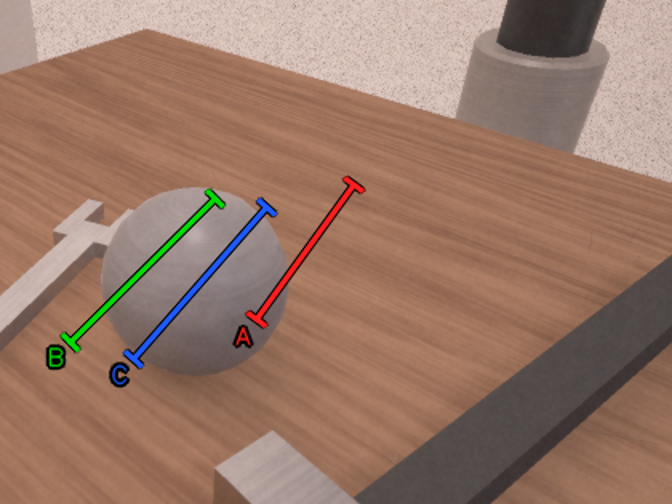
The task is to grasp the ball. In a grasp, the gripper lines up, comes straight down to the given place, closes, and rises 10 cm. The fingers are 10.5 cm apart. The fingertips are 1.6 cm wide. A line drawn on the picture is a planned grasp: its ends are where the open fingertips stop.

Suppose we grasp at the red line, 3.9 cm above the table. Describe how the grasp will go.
A finger hits the ball on the way in.
